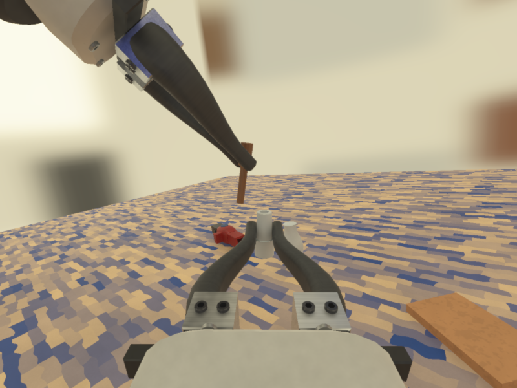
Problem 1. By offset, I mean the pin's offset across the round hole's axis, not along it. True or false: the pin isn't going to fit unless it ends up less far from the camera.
True

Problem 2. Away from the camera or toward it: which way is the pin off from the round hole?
away

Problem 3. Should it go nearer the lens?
Yes

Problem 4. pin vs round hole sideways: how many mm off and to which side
17 mm, left

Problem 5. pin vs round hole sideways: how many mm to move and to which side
17 mm, right

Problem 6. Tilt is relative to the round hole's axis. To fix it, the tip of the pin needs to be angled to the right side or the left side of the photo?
It needs to be angled to the right side.

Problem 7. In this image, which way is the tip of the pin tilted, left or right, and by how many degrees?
Left, 8 degrees
